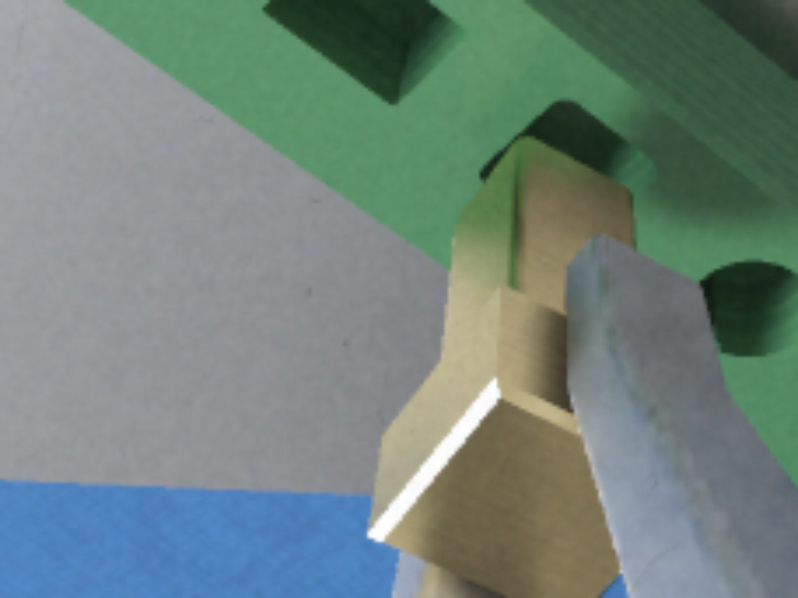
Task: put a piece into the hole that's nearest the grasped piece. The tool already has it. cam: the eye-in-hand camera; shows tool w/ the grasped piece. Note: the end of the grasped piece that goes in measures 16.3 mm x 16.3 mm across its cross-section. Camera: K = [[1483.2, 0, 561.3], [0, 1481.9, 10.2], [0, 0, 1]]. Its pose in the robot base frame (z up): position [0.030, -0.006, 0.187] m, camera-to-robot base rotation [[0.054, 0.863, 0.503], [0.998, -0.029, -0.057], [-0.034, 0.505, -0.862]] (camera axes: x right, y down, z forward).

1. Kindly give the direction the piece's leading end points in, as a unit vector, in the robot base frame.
[0.03, -0.03, -1.00]
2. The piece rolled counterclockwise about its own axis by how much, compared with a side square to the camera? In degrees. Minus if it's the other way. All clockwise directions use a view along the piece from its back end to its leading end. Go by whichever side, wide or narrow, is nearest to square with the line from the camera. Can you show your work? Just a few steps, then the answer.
Across its leading end, its midline runs from (485, 180) to (601, 241)
Square to the camera, that would run from (475, 210) to (612, 212)
So it's rolled about 31° clockwise
Final answer: -31
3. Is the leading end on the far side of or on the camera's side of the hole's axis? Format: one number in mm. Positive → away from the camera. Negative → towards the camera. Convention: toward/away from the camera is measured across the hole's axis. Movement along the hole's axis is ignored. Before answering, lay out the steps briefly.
Leading end at (544, 211), hole at (568, 173)
Gap along the axis ≈ 10.0 mm
Pushed straight in, it lands at (547, 161)
Its miss has a component of 11.0 px towards the camera
Scale that way ≈ 6.47 px/mm
Offset = 11.0 / 6.47 = 1.7 mm
Final answer: -1.7
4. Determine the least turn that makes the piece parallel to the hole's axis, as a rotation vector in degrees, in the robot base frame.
[2, 2, 0]
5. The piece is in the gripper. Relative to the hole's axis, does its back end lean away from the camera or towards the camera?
Towards
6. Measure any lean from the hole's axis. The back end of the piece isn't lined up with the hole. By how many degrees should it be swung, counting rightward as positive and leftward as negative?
-2°
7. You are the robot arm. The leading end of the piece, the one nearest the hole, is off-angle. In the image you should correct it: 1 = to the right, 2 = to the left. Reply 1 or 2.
1
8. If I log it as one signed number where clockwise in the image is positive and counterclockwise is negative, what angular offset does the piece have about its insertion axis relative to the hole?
-9°
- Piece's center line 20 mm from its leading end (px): (541, 322)
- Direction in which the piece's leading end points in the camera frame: [0.00, -0.47, 0.88]
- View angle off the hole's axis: 37°
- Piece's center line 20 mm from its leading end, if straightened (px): (535, 327)
